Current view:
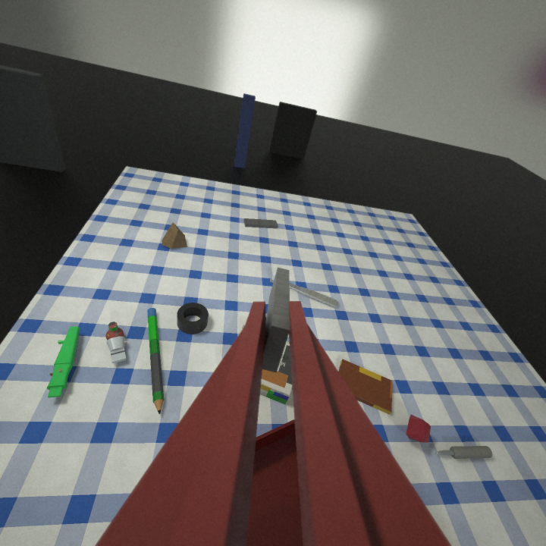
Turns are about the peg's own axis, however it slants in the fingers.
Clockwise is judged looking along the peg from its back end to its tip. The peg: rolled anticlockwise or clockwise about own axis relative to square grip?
clockwise

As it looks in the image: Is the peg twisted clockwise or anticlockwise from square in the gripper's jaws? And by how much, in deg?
15 deg clockwise

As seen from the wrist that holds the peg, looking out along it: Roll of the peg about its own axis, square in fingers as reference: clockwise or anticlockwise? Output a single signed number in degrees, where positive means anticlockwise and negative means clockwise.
-15

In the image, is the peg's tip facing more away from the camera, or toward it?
away
